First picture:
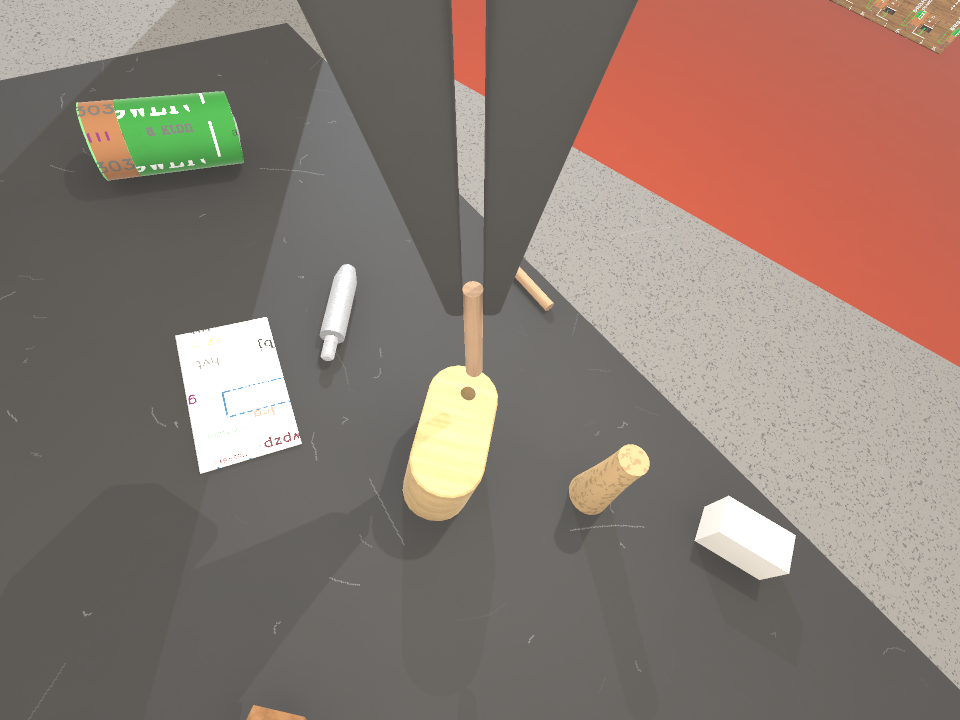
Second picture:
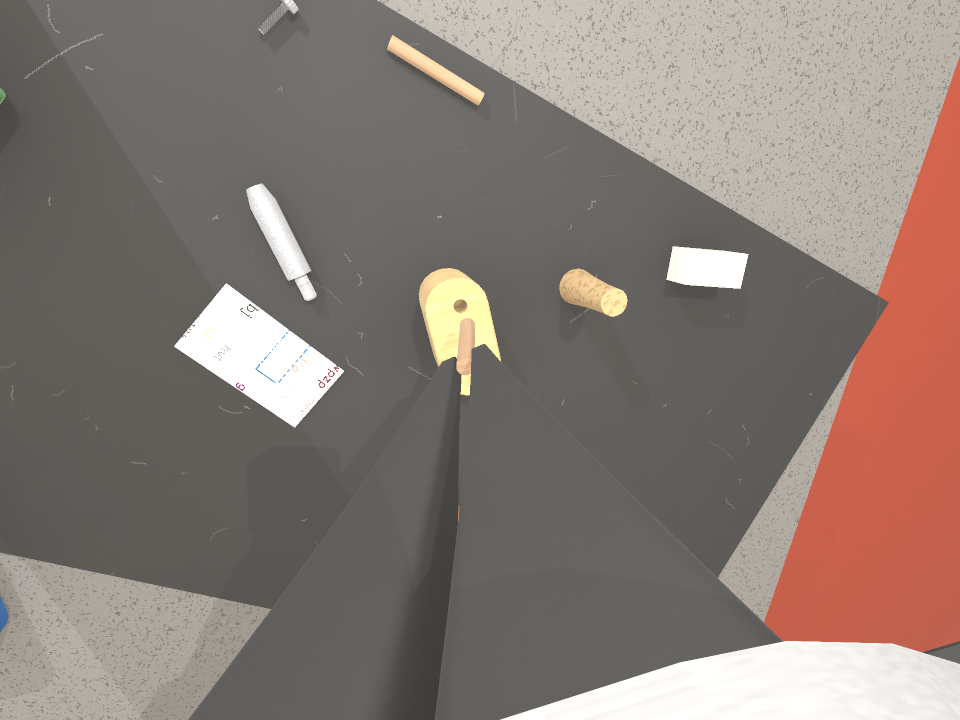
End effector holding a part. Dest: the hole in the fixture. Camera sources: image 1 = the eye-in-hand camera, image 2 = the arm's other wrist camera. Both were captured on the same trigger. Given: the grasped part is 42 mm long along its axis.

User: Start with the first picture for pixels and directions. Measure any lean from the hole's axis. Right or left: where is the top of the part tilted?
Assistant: left
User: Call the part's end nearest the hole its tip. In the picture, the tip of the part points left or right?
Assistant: right
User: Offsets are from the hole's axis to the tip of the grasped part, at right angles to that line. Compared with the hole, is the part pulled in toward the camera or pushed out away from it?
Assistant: Pulled in
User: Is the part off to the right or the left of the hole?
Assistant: It's off to the left.
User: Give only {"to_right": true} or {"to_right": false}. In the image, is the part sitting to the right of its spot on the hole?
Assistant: {"to_right": false}
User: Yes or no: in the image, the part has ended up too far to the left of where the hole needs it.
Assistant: Yes
